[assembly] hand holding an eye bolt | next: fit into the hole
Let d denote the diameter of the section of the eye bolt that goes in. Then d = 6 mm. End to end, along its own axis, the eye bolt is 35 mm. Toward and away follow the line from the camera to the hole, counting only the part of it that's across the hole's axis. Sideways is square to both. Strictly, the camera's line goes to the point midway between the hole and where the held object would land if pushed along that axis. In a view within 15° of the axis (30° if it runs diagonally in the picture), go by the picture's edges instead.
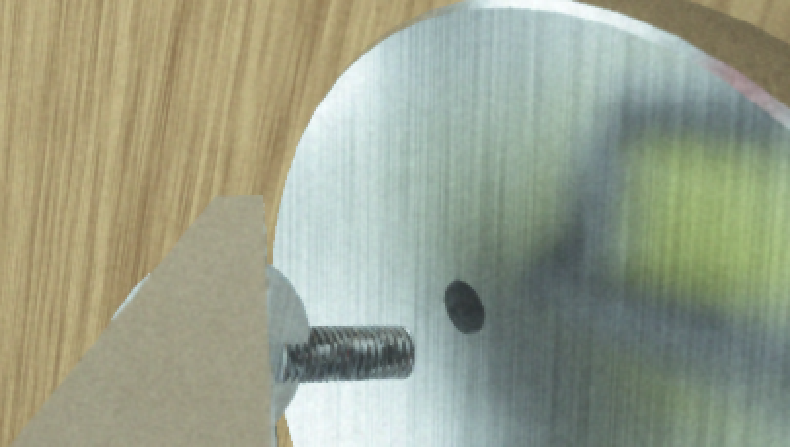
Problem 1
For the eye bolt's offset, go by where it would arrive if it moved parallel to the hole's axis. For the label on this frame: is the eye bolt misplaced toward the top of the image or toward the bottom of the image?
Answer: Bottom
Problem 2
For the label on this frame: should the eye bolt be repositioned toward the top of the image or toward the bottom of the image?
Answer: Top
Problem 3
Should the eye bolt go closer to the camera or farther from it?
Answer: Farther
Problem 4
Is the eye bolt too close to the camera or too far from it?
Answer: Too close
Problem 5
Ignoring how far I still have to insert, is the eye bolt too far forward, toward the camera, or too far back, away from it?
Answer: It's too far forward.
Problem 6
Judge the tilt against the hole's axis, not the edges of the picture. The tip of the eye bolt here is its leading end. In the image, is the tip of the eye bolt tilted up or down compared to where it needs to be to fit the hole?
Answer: down
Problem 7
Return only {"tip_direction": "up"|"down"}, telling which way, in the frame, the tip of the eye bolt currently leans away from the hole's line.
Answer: {"tip_direction": "down"}
